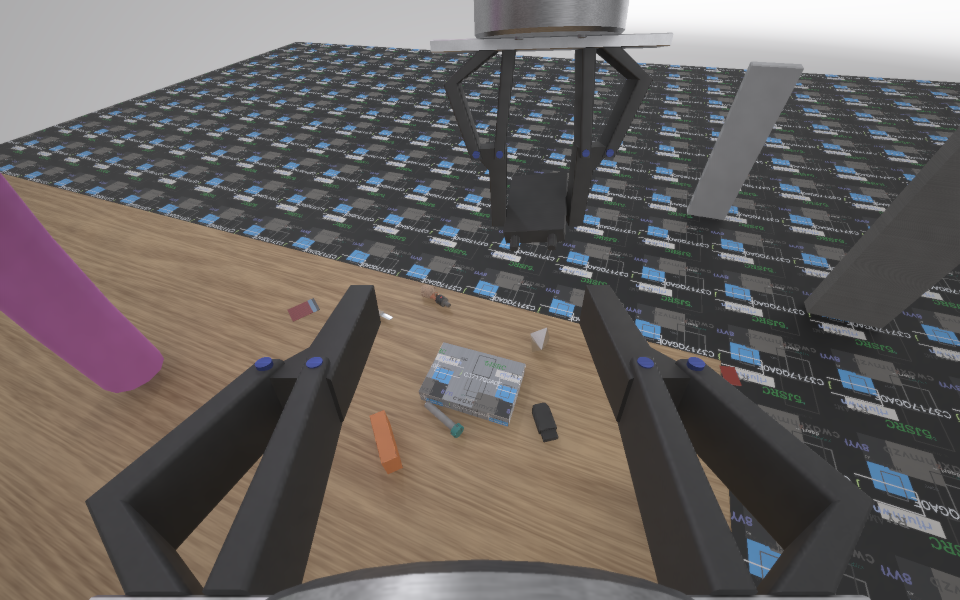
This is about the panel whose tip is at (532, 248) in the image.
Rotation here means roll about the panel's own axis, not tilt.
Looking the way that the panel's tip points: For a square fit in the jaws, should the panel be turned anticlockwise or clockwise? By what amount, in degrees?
anticlockwise, 11°

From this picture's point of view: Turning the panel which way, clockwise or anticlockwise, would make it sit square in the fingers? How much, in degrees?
clockwise, 11°
